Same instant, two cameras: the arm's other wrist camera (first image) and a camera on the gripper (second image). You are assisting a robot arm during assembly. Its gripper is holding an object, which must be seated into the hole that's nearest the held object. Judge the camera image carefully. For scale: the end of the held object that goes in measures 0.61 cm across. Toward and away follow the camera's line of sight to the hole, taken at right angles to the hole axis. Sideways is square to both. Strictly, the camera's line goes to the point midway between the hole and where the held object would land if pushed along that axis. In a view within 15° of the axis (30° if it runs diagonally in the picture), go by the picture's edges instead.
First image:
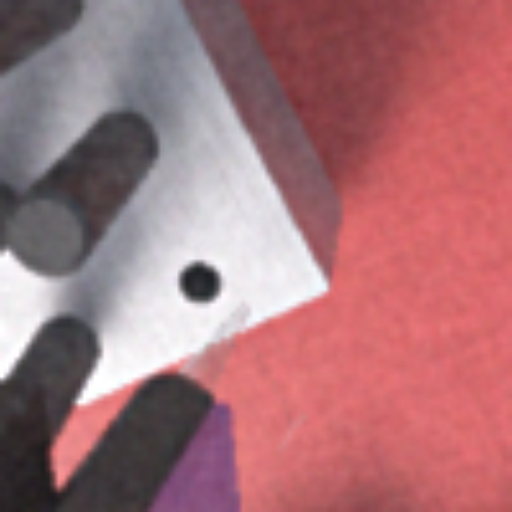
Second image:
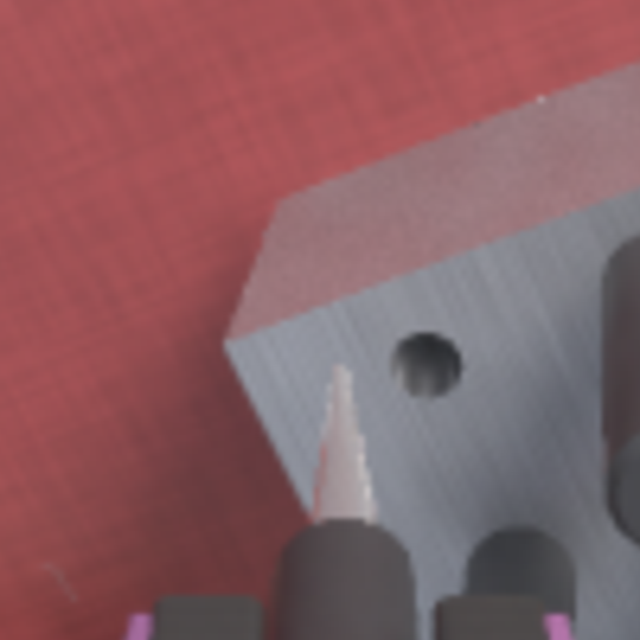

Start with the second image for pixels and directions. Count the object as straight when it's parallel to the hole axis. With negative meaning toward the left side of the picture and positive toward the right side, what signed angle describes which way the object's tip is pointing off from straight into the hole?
-6°
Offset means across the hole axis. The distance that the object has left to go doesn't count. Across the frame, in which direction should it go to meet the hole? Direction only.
right
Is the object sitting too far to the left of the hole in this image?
Yes
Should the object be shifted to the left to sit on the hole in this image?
No
